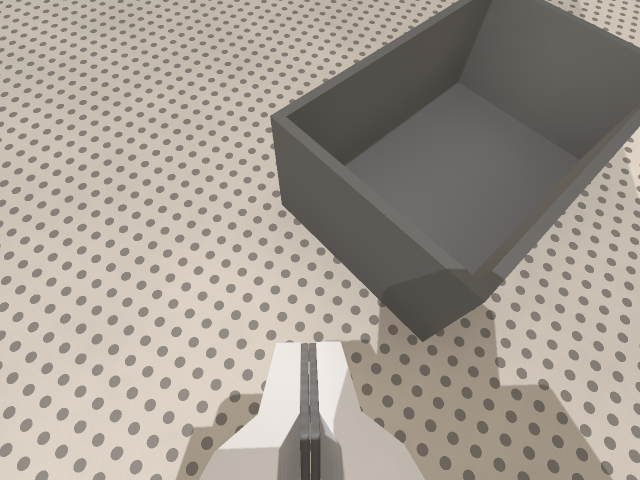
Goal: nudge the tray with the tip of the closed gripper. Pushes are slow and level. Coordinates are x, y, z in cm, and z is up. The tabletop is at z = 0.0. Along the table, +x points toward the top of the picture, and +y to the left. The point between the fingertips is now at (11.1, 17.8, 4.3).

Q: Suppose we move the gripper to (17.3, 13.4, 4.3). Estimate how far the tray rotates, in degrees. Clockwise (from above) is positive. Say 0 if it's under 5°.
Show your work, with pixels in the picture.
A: The push goes from (309, 370) to (430, 192).
In the picture, it goes mostly up.
The center of mass is at (457, 155). Projected to the push's height, it's at (475, 122).
The push's line passes through the center of mass.
Pushing up, through the center of mass, slides it with almost no turn.
Answer: 0

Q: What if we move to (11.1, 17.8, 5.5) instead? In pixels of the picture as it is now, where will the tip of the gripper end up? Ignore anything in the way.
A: (308, 366)

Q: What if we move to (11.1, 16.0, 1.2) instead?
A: (357, 380)
